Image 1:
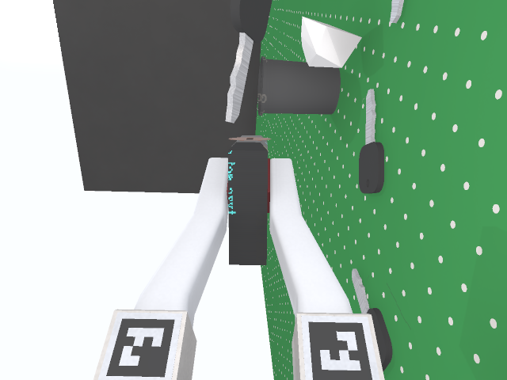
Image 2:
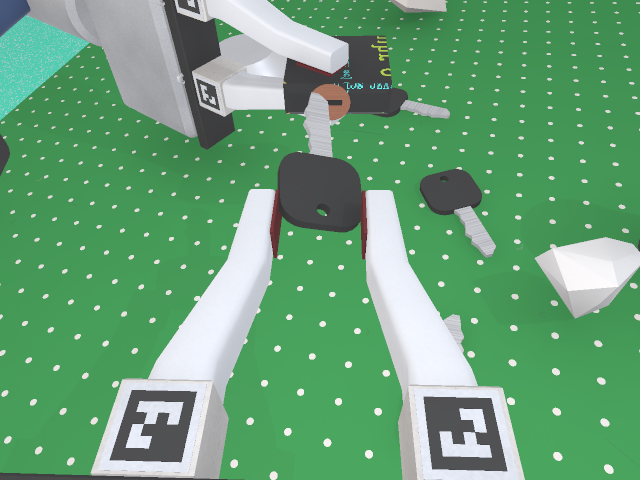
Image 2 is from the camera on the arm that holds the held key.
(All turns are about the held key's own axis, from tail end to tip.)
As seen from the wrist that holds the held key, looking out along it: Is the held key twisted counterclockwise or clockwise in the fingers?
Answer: Clockwise
